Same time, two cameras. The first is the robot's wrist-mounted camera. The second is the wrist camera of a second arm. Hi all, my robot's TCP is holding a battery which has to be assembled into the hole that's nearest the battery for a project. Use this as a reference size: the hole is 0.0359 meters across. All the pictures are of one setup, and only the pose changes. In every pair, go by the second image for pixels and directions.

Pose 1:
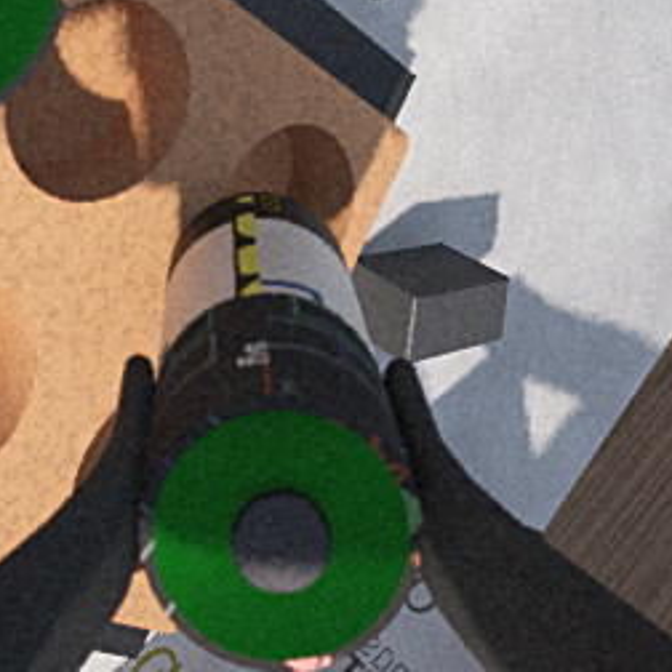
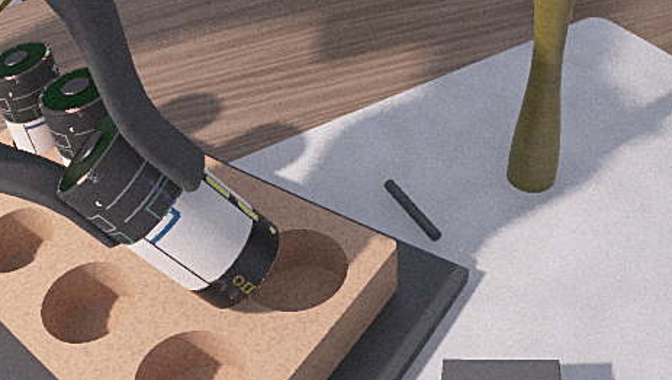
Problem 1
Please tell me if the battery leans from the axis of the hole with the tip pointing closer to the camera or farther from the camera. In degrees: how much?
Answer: Closer, 11.3 deg
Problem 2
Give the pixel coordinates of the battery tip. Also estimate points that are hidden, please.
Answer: (242, 264)

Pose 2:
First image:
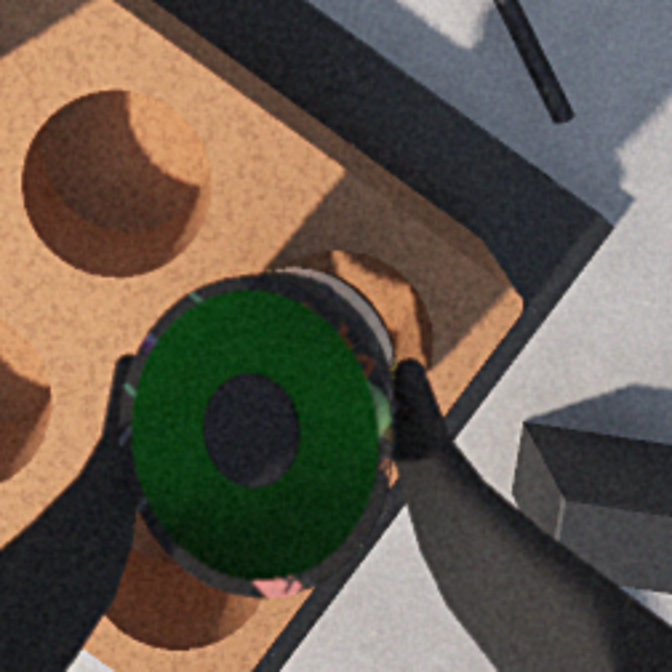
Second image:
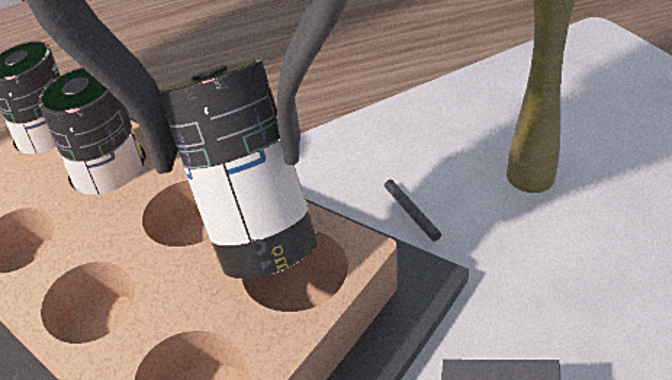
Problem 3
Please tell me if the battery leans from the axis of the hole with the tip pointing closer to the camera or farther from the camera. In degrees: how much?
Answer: Closer, 26.2 deg
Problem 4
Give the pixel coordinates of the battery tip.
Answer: (269, 254)

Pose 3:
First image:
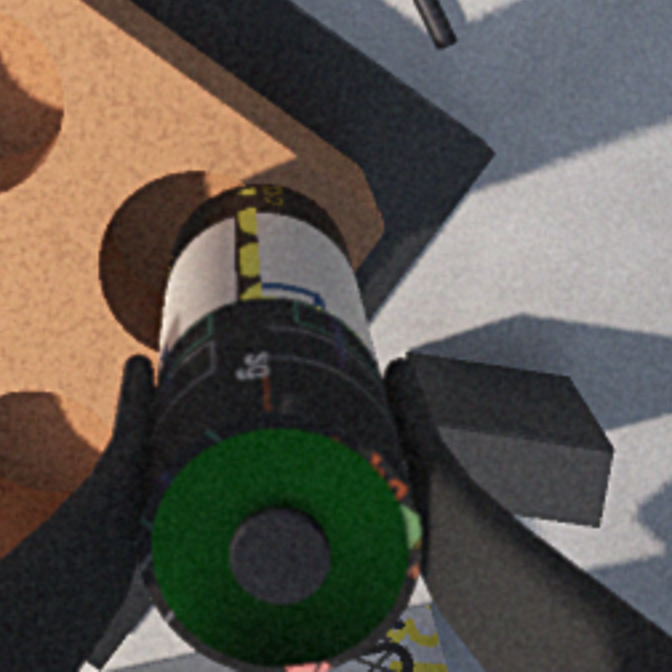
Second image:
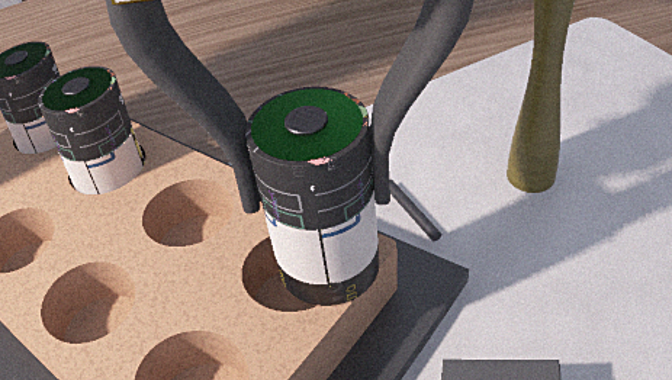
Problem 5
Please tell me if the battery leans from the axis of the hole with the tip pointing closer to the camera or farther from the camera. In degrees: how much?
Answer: Farther, 1.6 deg
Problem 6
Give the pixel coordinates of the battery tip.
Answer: (329, 265)
